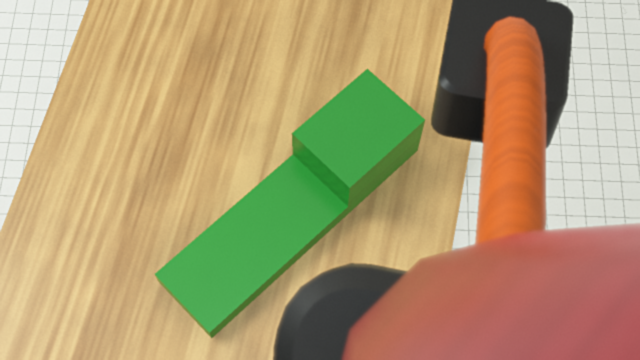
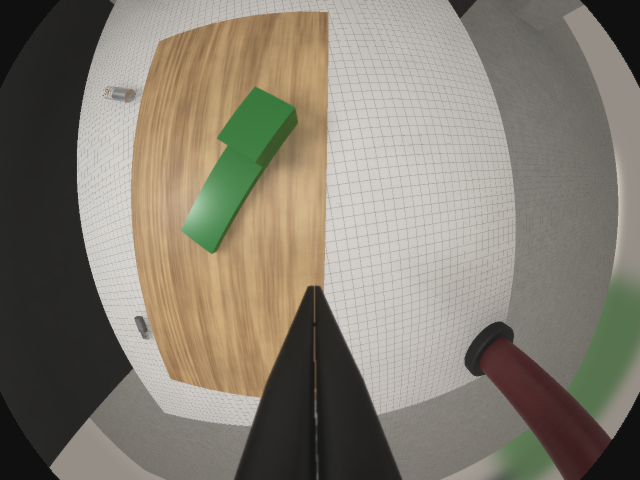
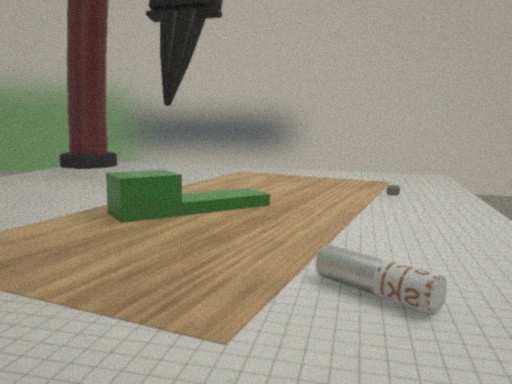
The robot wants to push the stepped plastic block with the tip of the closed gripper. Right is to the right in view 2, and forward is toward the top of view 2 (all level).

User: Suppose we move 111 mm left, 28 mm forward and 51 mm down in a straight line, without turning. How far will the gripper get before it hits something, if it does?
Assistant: All the way
